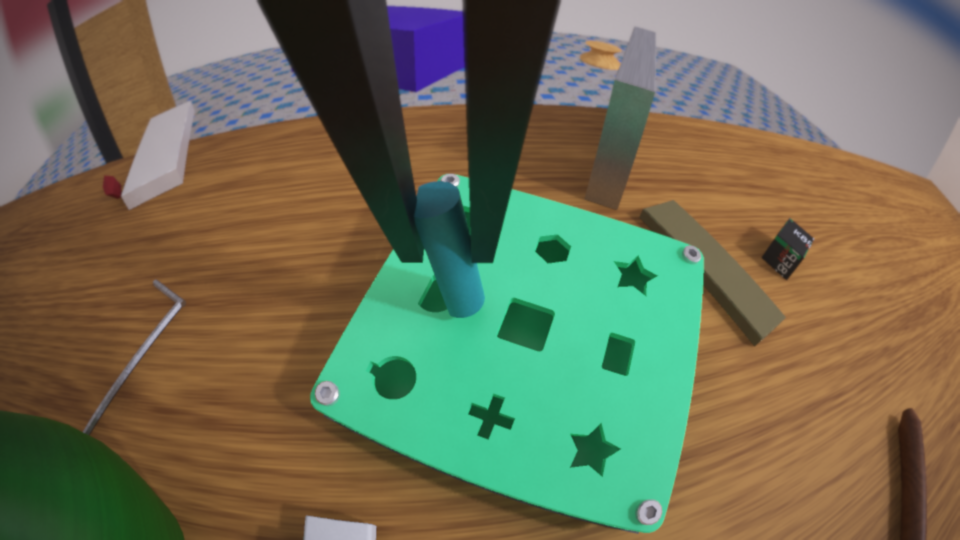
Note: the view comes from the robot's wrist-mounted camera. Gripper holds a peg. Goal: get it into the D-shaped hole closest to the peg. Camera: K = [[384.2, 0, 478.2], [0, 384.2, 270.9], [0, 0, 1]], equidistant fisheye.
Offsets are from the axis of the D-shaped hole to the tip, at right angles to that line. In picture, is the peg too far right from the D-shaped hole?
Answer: Yes
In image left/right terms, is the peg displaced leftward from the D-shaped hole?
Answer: No
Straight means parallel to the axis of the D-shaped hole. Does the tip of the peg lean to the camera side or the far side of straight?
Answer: It leans to the camera side, by 9°.
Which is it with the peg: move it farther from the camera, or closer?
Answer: Move it farther from the camera, 5.3 mm.
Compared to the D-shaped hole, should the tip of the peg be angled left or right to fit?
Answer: Left.
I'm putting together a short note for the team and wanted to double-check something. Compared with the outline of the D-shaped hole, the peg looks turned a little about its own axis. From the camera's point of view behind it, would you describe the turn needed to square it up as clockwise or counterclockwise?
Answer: Clockwise
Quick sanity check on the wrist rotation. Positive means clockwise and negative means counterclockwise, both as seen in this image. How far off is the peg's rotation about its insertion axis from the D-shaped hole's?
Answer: -22°
